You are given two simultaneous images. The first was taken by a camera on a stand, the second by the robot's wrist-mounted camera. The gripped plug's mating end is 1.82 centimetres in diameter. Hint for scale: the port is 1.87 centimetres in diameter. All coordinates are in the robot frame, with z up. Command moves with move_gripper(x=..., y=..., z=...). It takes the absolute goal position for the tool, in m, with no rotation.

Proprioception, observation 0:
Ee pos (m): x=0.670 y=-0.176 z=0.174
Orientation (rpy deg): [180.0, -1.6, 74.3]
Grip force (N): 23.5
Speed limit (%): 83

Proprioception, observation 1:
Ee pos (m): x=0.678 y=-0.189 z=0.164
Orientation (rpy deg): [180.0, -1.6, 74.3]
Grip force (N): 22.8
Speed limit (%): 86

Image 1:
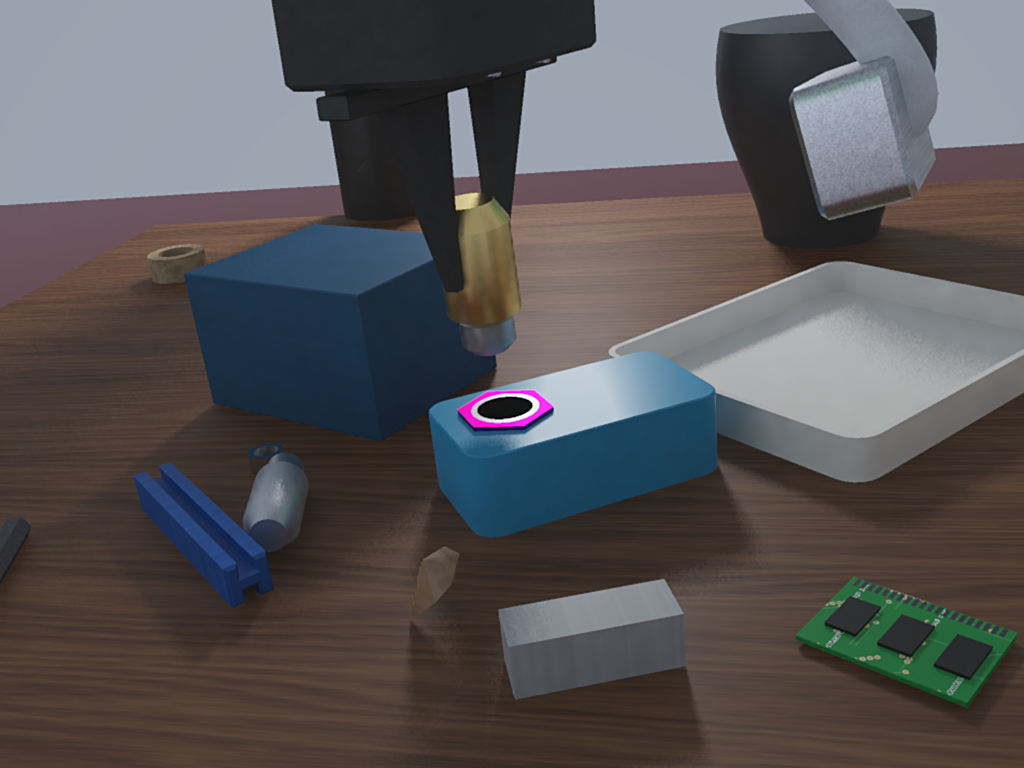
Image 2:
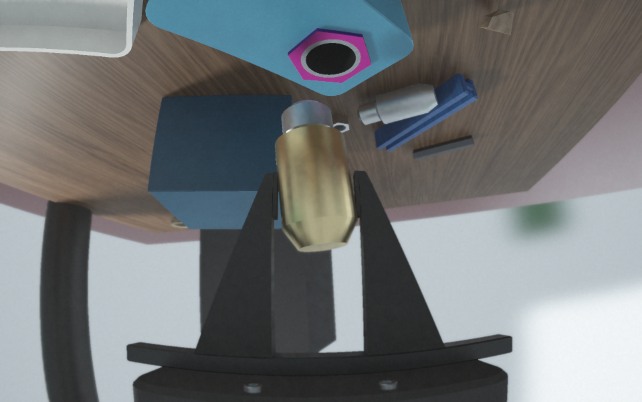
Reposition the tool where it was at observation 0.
move_gripper(x=0.670, y=-0.176, z=0.174)
